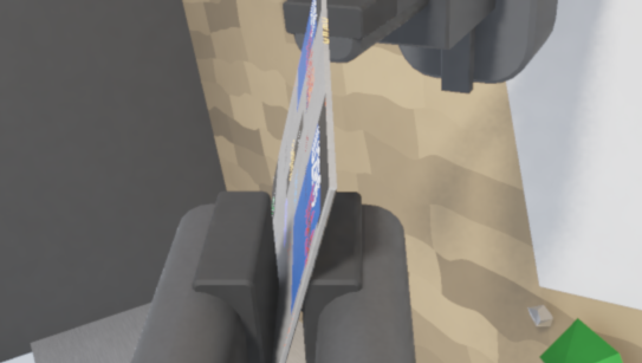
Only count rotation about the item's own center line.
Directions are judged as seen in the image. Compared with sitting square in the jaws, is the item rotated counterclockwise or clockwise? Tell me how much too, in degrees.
15 degrees clockwise

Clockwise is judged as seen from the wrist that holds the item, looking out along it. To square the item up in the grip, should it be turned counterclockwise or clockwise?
counterclockwise

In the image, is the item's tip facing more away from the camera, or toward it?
away
